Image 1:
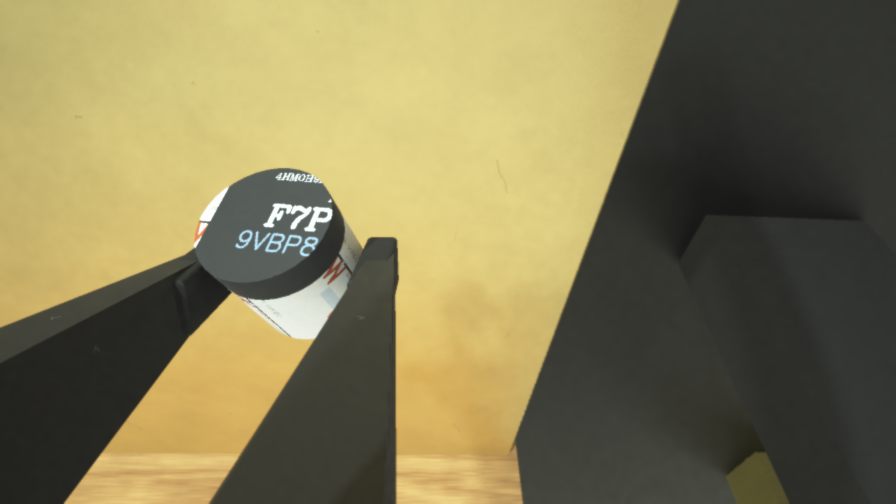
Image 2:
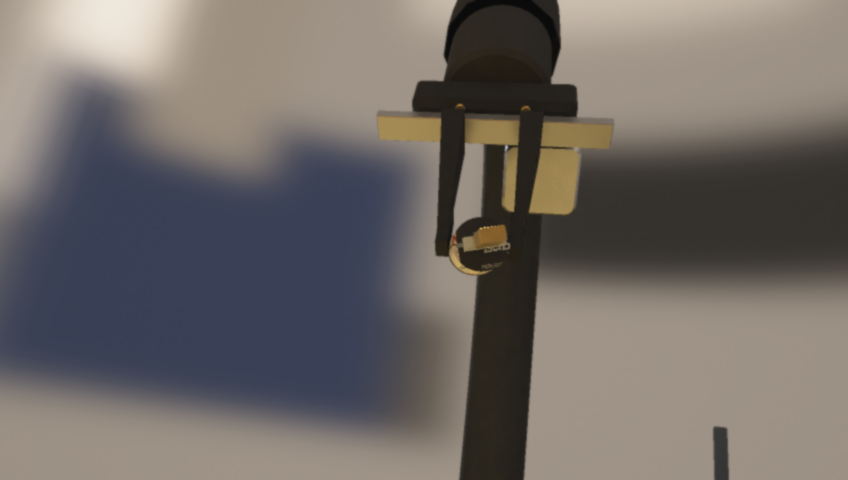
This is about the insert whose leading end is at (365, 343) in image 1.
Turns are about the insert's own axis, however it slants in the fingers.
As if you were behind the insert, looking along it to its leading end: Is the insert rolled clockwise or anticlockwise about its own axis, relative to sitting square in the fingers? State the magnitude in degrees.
Clockwise, 13.2 deg

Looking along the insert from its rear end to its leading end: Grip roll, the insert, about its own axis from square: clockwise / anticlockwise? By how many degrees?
Clockwise, 13.2 deg

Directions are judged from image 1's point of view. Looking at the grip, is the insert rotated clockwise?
Yes

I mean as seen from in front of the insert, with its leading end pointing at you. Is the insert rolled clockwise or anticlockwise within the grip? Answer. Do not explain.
Anticlockwise
